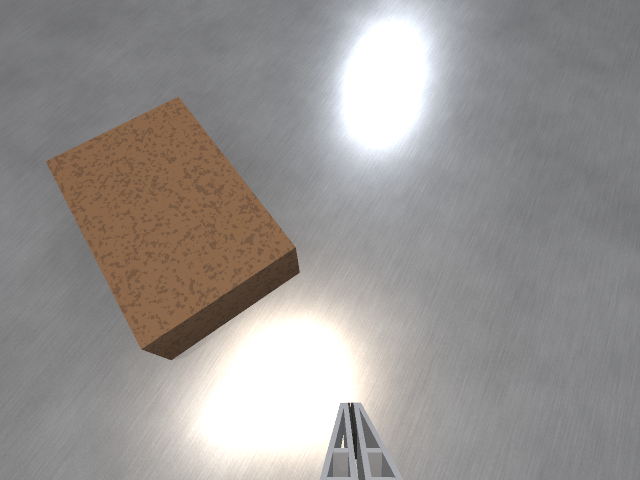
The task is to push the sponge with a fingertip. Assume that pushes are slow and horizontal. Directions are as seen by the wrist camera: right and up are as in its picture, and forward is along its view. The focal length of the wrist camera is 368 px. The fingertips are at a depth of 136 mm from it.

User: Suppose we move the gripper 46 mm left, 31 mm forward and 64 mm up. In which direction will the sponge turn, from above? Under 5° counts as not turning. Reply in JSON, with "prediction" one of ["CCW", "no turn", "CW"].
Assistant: {"prediction": "CCW"}

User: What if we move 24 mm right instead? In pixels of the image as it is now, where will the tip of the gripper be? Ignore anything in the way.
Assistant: [414, 414]

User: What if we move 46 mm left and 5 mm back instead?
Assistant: [222, 421]

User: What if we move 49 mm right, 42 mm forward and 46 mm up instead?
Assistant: [444, 279]
